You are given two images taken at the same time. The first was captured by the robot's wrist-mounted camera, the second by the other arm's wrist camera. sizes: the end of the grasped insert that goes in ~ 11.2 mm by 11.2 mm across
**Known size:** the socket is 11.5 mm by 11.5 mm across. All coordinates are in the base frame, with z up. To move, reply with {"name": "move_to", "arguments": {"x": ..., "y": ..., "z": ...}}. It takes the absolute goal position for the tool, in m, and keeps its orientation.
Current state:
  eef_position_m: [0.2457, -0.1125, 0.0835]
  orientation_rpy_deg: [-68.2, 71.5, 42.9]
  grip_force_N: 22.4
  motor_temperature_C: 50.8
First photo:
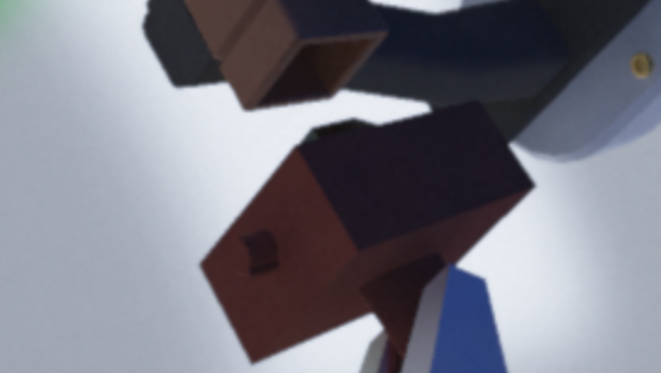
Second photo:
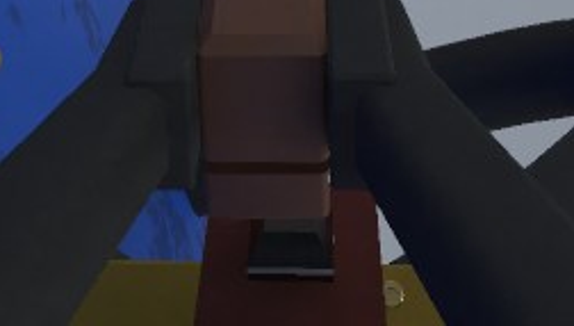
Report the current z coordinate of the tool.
0.0835 m
